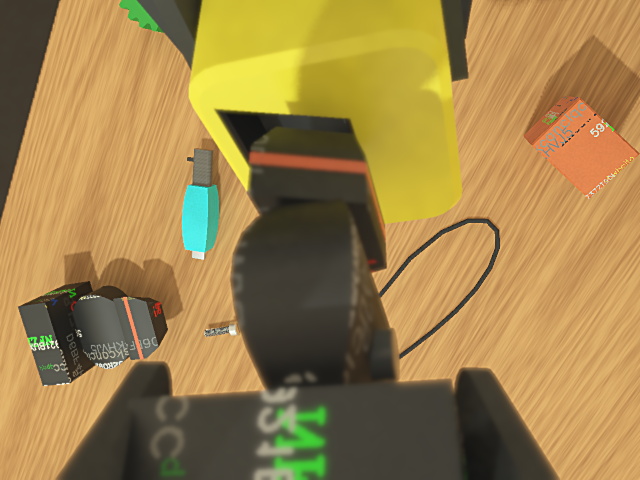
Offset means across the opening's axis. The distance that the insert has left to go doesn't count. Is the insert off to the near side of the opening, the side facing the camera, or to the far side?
near
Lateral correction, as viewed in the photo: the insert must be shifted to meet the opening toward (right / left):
Left
